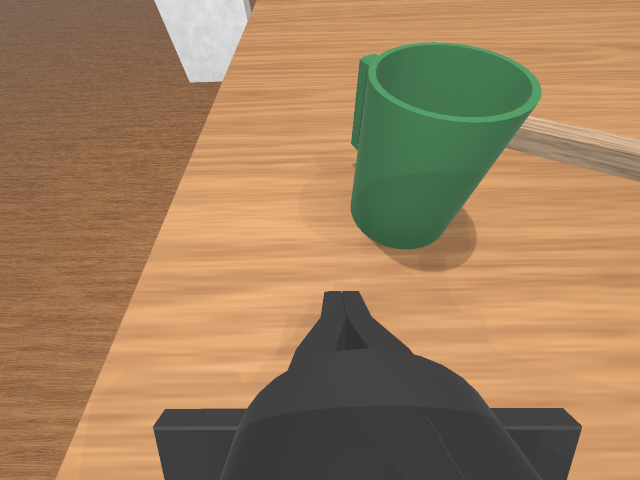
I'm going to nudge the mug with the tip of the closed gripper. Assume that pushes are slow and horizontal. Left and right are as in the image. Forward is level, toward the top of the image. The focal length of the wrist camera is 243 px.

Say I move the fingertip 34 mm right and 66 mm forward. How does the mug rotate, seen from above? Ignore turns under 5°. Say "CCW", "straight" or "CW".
straight

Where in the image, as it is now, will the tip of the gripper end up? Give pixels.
(384, 216)

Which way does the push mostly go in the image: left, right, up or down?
up

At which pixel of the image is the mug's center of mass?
(408, 161)

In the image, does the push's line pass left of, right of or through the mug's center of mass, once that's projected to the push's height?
Through it

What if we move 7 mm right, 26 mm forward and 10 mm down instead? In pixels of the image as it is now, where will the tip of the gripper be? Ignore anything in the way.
(349, 273)

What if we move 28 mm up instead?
(344, 290)
